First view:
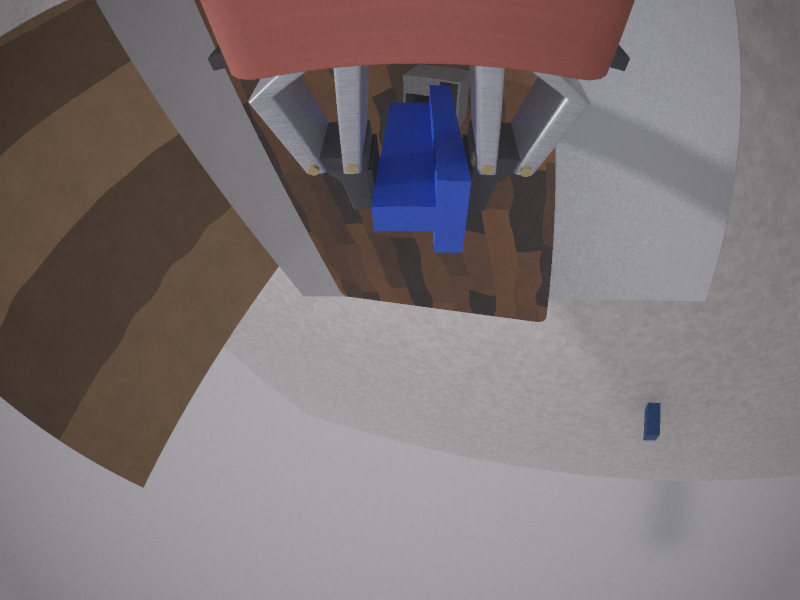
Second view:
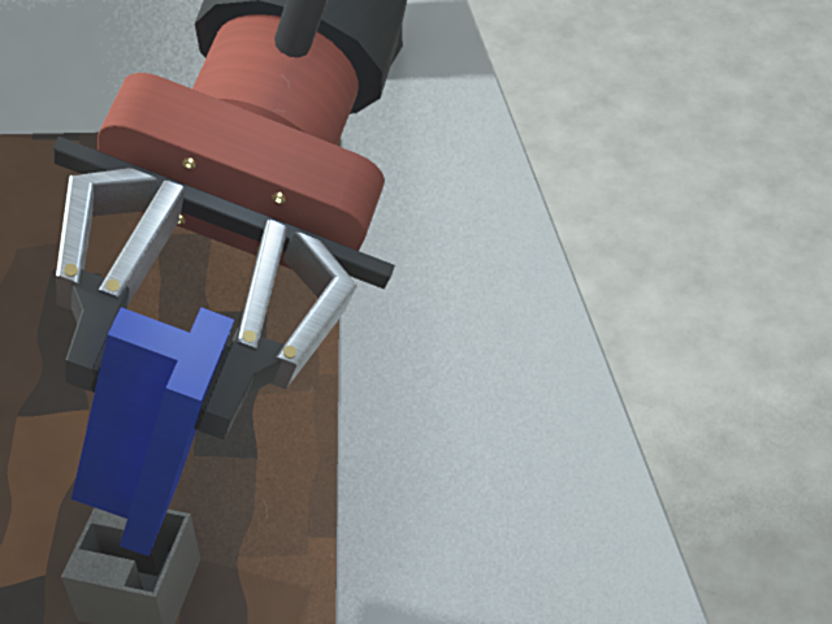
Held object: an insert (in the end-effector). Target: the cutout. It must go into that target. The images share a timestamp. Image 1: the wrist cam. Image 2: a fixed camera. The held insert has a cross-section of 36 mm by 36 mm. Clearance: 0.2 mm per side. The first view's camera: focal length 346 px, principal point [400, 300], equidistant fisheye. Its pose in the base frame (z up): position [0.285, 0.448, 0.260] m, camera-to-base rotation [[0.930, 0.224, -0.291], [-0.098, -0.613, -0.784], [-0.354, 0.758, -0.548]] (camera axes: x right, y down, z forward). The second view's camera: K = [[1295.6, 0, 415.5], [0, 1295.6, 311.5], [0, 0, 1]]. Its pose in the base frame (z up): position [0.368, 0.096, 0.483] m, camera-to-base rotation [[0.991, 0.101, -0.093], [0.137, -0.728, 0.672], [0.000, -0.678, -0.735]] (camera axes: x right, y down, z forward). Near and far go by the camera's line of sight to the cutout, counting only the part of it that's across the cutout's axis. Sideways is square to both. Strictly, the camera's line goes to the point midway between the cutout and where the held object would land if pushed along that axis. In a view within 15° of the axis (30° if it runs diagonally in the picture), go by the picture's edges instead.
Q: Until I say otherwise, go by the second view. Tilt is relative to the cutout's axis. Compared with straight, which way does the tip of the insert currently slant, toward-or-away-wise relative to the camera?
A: Away from the camera
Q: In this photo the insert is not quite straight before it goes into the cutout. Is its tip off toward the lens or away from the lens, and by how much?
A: Away from the lens, 10.4°
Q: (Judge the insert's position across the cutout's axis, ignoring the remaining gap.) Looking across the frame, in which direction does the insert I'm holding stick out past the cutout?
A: To the right.
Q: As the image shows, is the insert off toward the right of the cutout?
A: Yes
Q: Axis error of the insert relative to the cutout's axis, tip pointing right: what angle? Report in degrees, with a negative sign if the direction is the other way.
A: -15.1
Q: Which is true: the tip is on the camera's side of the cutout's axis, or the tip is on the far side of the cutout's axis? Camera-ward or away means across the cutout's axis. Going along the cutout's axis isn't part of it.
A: far side
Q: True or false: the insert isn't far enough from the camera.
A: False
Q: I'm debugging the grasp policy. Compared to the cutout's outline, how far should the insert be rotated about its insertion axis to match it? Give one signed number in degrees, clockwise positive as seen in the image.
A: 1.5°
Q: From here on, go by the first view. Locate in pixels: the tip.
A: [419, 111]
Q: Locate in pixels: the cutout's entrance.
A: [430, 104]
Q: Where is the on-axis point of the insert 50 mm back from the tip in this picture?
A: [419, 146]
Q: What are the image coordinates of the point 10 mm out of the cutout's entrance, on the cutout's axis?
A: [426, 109]
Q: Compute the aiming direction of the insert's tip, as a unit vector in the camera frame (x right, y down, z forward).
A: [0.04, -0.80, 0.60]
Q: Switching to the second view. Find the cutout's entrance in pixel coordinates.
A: [127, 544]
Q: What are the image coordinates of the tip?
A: [120, 502]
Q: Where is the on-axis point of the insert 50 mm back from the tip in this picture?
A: [139, 434]
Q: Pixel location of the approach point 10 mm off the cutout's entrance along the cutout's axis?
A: [122, 530]
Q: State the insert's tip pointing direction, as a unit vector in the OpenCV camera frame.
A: [-0.31, 0.60, 0.74]
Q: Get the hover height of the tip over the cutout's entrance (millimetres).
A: 24.3 mm
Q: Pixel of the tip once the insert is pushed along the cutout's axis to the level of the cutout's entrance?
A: [130, 536]
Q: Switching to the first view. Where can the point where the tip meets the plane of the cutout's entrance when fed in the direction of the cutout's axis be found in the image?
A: [430, 99]
